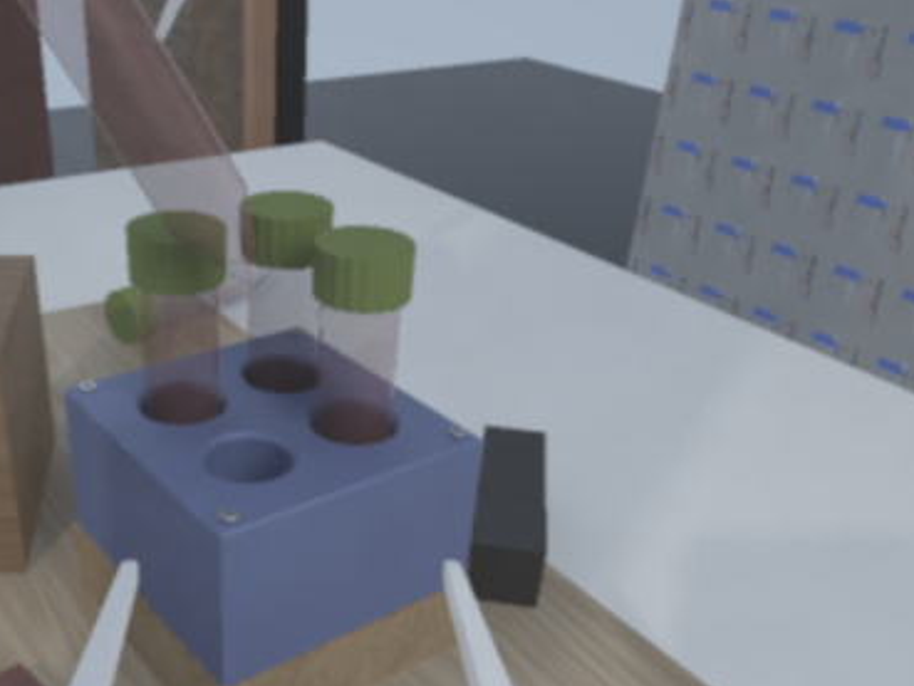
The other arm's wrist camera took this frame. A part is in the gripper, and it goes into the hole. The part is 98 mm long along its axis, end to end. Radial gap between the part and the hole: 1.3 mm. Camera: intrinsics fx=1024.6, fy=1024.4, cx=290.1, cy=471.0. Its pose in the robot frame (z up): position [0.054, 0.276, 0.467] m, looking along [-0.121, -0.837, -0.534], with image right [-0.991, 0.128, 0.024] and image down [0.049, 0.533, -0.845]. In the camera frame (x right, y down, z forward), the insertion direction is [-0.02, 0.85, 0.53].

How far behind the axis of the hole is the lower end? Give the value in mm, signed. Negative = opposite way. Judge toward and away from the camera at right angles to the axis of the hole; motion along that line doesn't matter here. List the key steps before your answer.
Lower end at (249,275), hole at (248,456)
Gap along the axis ≈ 51.1 mm
Pushed straight in, it lands at (249,450)
Its miss has a component of 6.0 px away from the viewer
Scale that way ≈ 1.88 px/mm
Offset = 6.0 / 1.88 = 3.2 mm
Answer: 3.2

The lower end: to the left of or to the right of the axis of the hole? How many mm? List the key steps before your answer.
Lower end at (249,275), hole at (248,456)
Gap along the axis ≈ 51.1 mm
Pushed straight in, it lands at (249,450)
Its miss has a component of 0.8 px to the right
Scale that way ≈ 3.63 px/mm
Offset = 0.8 / 3.63 = 0.2 mm
Answer: Right, 0.2 mm

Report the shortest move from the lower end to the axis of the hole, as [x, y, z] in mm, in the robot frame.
[0.5, 3.2, 0.0]

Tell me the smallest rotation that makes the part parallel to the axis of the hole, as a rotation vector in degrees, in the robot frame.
[-4, -31, 0]

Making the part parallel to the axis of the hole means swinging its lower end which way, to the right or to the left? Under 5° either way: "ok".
Left

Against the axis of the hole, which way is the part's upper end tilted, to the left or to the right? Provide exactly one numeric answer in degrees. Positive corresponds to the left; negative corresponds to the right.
31

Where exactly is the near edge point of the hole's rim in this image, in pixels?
(248,480)

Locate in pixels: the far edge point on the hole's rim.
(248,433)

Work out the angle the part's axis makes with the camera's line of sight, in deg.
72°

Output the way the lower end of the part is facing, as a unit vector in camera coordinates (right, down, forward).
[0.49, 0.74, 0.47]

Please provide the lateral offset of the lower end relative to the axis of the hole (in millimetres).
3.2 mm

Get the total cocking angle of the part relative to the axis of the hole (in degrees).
31°
